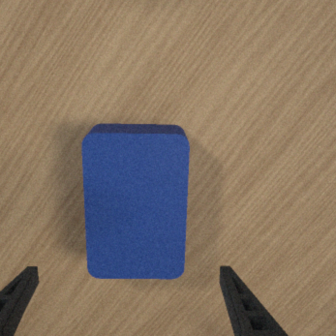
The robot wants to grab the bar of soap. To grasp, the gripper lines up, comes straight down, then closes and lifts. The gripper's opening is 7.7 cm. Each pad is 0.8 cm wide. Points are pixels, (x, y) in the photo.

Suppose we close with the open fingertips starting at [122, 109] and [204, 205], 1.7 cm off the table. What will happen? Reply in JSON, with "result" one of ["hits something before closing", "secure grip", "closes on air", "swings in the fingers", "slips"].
{"result": "slips"}
